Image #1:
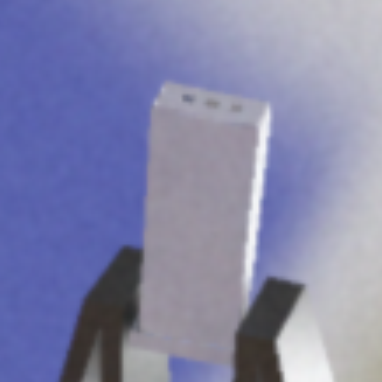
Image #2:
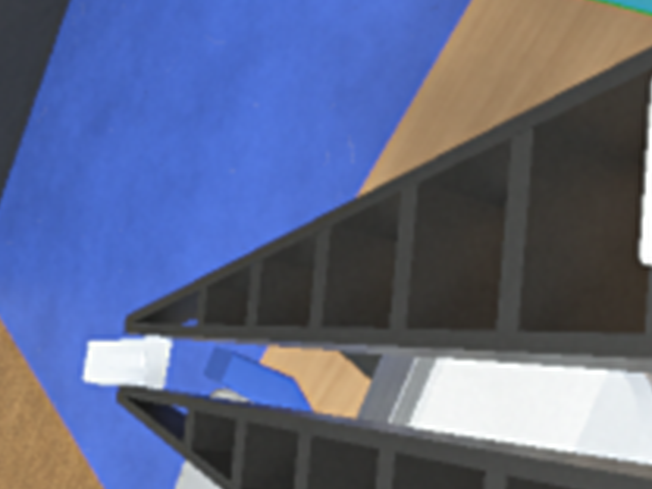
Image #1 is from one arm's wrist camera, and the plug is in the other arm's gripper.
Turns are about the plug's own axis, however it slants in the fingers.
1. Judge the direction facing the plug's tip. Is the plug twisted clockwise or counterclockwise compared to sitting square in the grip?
Counterclockwise
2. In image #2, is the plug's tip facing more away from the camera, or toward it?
Away
